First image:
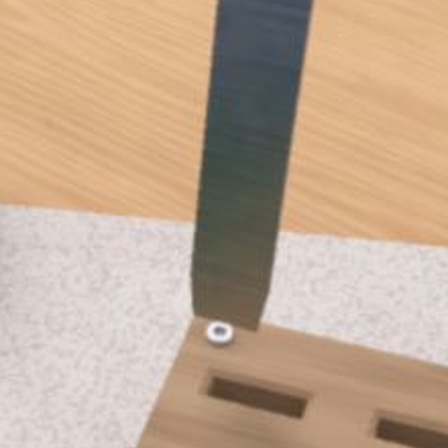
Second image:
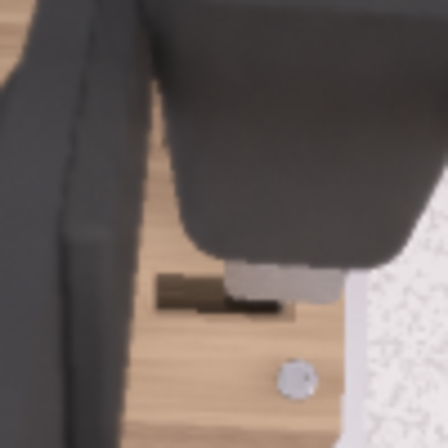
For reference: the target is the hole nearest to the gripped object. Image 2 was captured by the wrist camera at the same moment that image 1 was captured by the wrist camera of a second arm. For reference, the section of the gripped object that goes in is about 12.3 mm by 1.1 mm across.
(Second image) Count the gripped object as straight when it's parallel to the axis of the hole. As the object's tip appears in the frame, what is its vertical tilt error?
Tip tilted up

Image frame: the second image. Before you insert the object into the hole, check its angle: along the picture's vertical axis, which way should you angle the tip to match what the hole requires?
Down

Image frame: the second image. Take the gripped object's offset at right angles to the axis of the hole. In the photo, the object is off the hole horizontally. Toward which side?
The right side

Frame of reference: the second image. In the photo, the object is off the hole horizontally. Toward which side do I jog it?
The left side

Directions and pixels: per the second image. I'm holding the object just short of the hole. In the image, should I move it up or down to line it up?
up

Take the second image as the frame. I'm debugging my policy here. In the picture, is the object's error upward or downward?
Downward

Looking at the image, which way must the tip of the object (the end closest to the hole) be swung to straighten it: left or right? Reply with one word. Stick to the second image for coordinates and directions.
left
